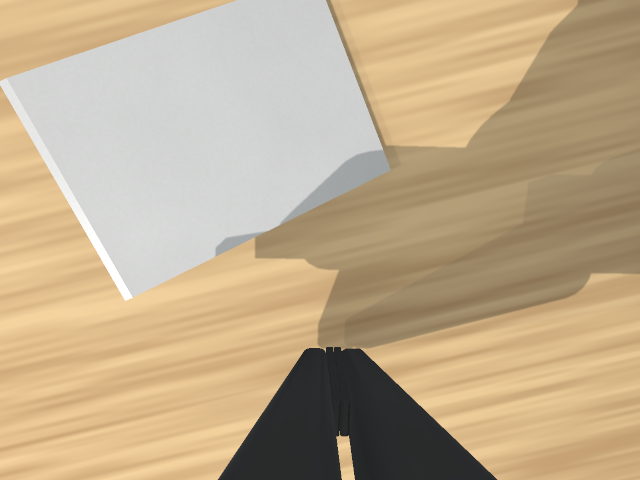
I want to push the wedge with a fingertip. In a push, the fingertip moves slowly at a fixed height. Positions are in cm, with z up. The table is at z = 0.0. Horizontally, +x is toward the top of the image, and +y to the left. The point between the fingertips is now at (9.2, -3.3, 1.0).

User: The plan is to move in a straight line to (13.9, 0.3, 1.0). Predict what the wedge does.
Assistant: It slides, and turns clockwise by about 20° (seen from above).

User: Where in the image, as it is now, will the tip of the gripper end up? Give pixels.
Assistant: (202, 205)
